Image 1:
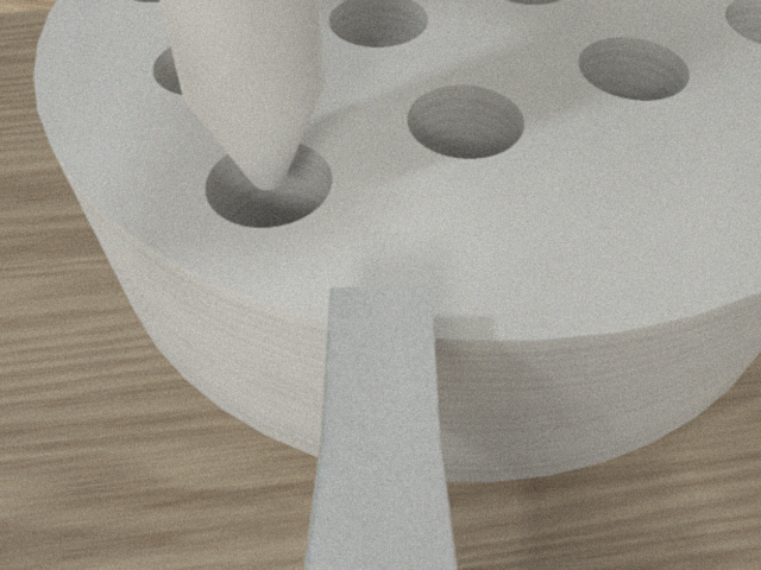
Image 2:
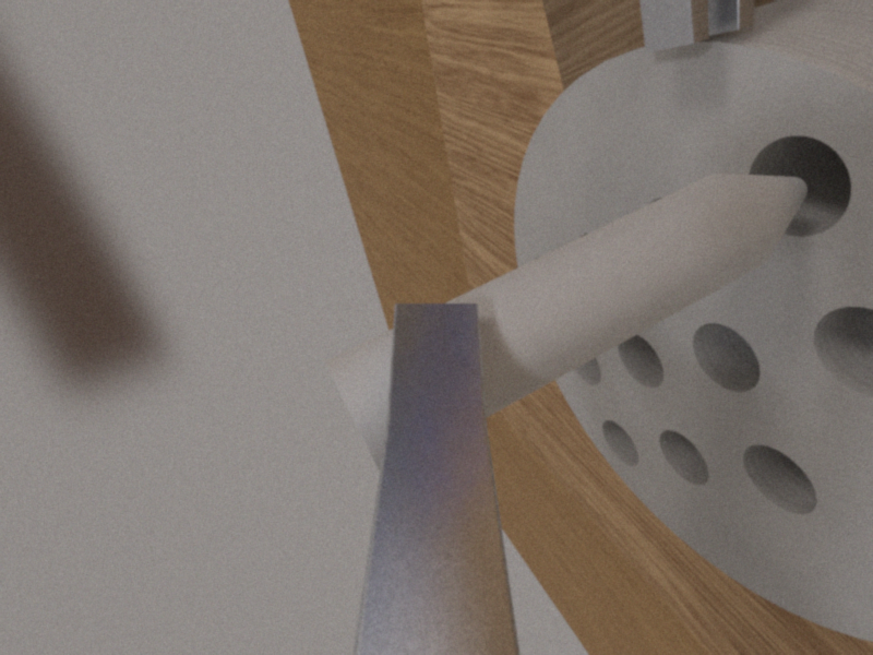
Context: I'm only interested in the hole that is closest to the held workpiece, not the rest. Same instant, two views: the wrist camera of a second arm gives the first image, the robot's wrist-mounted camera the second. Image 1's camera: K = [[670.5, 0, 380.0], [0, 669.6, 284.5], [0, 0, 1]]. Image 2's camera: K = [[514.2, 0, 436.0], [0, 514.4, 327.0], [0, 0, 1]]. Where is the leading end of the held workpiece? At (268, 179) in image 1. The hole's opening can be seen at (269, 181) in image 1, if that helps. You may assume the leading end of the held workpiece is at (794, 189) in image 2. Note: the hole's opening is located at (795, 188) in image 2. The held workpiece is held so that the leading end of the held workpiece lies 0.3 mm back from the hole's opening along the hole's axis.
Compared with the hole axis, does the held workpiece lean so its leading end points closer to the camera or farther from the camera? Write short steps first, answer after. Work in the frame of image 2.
If it were straight, the held workpiece would be seen about 38° from end-on
It's seen about 41° from end-on
Its back end leans 41 - 38 = 3° farther from the camera, so its leading end points closer to the camera
So: closer
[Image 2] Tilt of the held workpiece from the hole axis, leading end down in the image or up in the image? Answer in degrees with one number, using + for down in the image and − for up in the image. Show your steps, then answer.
Leading end at (794, 189)
50 mm back along its center line: (655, 261)
If it were straight, that would be at (658, 255)
The difference has a component of 4.0 px down in the image
At about 3.9 px/mm, that's 4.0 / 3.9 = 1.0 mm
Its back end leans asin(1.0 / 50) = 1° that way, so its leading end points up in the image
So: -1
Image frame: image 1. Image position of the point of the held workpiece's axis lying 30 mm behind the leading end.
(250, 61)
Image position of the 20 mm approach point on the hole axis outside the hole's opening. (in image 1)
(255, 109)
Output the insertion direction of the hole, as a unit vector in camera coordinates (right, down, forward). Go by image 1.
[0.01, 0.62, 0.79]
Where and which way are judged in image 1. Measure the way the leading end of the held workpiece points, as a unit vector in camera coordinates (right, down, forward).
[-0.01, 0.65, 0.76]
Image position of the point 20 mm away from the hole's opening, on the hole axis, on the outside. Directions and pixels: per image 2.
(743, 212)
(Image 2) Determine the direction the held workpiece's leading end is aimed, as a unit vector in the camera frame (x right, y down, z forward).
[0.87, -0.43, 0.22]
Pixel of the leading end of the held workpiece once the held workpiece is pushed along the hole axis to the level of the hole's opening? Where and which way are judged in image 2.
(795, 188)
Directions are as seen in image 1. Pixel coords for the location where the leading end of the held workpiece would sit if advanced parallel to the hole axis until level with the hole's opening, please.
(268, 180)
